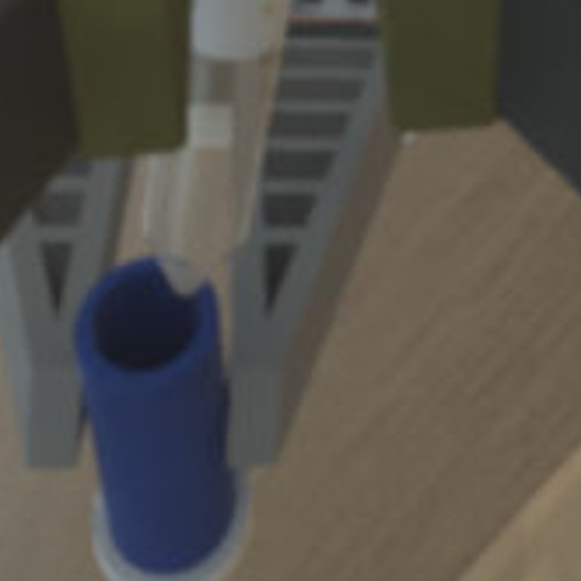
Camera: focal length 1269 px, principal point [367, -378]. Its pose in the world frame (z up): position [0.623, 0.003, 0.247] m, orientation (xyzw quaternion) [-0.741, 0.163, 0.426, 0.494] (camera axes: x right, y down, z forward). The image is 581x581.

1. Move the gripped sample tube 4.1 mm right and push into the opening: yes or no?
No. That move goes the wrong way. Swing the gripped sample tube's tail end 10° left, pivoting on its tip. Shift the gripped sample tube 4.1 mm left. Then push it straight in.
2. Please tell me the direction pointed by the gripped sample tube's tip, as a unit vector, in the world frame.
[-0.89, -0.05, -0.46]
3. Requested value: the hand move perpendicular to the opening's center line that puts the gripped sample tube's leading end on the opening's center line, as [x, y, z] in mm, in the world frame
[-2.3, -1.4, 3.1]
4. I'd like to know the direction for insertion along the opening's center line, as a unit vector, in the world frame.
[-0.80, 0.00, -0.60]
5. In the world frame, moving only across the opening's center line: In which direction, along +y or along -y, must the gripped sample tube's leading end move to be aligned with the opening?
-y
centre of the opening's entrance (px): [146, 318]
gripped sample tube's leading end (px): [185, 283]
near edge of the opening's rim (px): [152, 370]
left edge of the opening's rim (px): [91, 332]
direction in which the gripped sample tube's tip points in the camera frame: [-0.17, 0.88, 0.44]
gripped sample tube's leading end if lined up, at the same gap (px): [142, 290]
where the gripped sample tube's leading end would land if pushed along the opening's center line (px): [189, 311]
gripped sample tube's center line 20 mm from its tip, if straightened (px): [169, 139]
